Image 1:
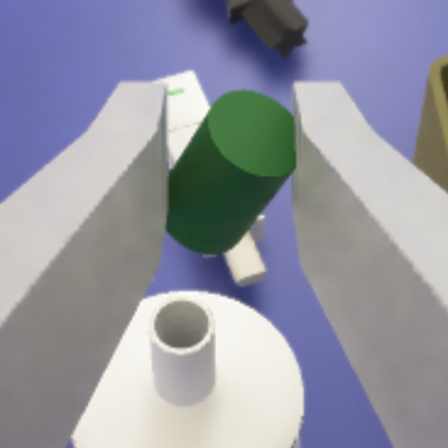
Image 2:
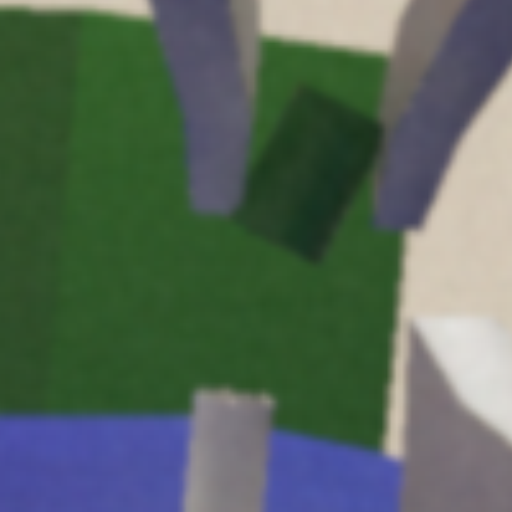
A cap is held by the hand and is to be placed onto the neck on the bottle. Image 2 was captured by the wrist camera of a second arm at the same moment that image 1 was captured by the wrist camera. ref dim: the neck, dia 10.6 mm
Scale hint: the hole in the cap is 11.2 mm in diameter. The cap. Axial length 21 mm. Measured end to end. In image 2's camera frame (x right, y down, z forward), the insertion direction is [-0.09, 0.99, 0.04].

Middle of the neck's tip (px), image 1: (181, 324)
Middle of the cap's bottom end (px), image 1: (201, 212)
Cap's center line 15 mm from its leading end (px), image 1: (239, 157)
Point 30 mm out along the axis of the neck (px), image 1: (175, 212)
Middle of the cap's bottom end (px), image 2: (273, 241)
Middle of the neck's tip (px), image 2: (234, 397)
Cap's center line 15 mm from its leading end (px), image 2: (324, 145)
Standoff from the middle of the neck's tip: 21 mm
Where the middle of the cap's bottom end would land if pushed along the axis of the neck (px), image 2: (258, 394)
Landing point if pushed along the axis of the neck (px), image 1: (203, 290)

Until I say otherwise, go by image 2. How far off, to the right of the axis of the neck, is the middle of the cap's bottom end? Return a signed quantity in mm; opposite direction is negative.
3

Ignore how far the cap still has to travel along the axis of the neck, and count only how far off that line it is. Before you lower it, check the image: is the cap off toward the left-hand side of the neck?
No

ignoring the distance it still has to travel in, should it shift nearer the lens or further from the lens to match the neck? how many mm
nearer the lens, 6 mm

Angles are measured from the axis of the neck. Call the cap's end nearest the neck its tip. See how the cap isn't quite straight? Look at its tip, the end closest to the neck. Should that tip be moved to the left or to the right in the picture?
Right

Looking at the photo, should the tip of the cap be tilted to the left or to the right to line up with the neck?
To the right.

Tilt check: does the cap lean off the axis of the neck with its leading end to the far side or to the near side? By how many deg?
Far side, 1.2°
